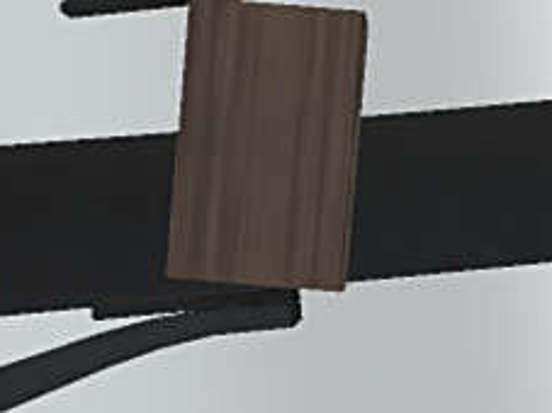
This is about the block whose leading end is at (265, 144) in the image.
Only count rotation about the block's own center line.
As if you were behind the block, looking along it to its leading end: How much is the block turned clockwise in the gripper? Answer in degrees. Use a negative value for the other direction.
-11
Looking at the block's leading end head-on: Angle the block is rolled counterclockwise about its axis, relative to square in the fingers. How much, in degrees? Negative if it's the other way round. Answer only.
-11
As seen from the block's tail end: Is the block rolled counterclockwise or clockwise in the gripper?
Counterclockwise
